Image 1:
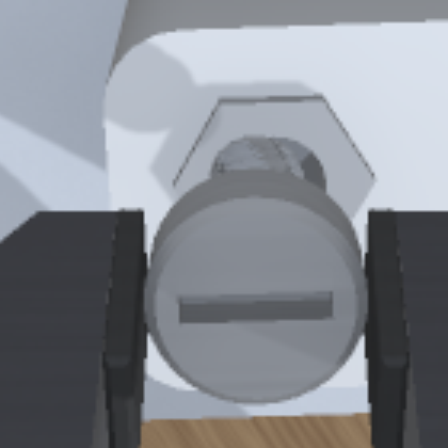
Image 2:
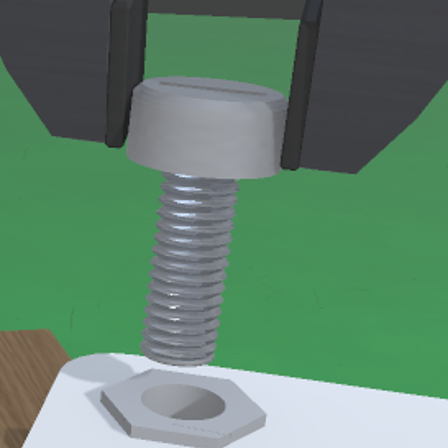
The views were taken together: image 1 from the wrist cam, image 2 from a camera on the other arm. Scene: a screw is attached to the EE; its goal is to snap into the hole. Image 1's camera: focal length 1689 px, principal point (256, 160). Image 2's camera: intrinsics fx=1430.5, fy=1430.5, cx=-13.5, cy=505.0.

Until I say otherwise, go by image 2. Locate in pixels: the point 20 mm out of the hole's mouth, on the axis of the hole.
(208, 215)
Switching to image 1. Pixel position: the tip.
(256, 179)
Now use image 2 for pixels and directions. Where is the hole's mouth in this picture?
(183, 401)
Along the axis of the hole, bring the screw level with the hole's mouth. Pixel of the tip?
(172, 390)
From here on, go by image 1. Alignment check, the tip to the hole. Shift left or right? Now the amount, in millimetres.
Right, 1.5 mm
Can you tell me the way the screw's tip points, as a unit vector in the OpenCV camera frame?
[0.00, -0.31, 0.95]
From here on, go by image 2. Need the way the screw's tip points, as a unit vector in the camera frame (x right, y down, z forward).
[-0.07, 0.90, 0.43]
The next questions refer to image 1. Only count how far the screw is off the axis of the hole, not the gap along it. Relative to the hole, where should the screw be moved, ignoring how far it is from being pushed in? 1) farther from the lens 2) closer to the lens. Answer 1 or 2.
1
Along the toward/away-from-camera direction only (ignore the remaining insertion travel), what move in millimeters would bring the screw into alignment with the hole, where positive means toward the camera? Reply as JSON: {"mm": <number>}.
{"mm": -2.3}
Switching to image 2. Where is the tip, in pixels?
(176, 354)
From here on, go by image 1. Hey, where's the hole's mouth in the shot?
(274, 185)
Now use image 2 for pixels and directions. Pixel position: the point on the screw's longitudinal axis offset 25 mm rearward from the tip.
(209, 110)
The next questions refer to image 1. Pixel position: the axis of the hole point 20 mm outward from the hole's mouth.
(276, 289)
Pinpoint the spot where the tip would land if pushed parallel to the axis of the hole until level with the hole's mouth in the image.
(256, 160)
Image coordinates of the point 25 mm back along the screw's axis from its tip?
(256, 296)
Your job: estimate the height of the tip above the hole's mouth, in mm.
4.1 mm
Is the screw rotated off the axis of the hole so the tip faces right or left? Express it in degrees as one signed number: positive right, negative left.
0
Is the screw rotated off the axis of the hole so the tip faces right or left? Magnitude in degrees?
0 degrees
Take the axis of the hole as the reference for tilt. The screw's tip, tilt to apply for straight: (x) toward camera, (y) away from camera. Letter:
x
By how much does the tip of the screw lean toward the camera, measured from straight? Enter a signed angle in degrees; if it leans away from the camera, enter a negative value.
-4°
